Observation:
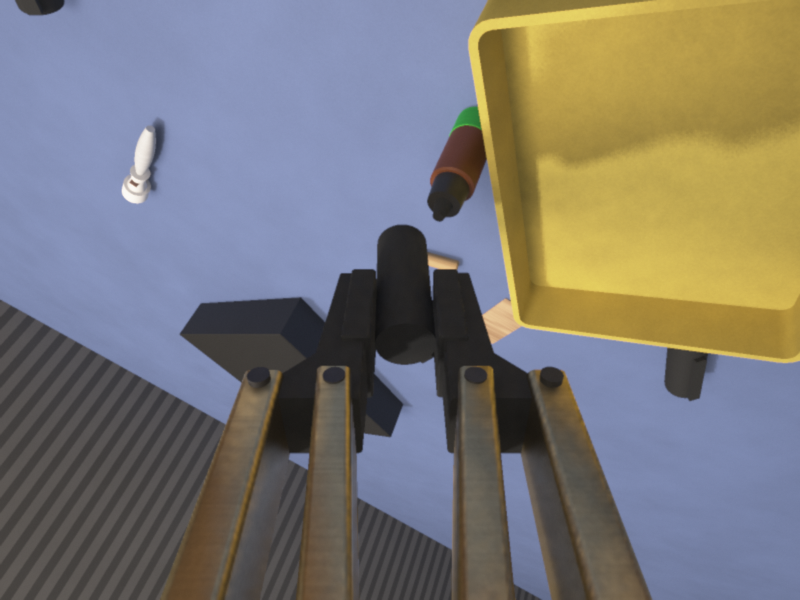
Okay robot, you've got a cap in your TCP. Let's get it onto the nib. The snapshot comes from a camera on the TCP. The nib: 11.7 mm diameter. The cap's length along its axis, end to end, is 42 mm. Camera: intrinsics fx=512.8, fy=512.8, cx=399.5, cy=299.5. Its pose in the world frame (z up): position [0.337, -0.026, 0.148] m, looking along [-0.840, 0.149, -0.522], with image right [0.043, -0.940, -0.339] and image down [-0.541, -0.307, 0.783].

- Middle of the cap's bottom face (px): [401, 244]
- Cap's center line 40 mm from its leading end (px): [405, 338]
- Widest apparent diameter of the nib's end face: 12 px
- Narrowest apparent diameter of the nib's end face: 8 px
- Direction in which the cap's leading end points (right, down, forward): [-0.02, -0.68, 0.73]
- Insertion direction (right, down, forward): [0.34, -0.78, 0.52]
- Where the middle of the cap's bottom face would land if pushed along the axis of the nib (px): [406, 234]
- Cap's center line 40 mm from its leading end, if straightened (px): [352, 350]
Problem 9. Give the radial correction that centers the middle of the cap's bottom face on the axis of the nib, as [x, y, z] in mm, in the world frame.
[11.6, -9.2, 0.0]
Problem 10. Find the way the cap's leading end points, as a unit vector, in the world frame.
[-0.25, 0.34, -0.91]
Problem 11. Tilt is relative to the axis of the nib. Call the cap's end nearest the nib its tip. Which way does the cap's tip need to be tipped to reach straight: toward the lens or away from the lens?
Toward the lens, by 18.8°.
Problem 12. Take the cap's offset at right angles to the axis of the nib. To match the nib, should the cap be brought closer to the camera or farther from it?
Closer
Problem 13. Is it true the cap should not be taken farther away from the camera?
Yes
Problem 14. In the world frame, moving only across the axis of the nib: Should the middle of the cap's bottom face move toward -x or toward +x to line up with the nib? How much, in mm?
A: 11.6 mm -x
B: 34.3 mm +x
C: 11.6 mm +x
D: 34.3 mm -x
C
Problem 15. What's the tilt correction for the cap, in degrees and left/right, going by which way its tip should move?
16.3° right
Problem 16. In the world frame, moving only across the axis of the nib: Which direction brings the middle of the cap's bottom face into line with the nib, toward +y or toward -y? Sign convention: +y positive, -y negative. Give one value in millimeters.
-9.2
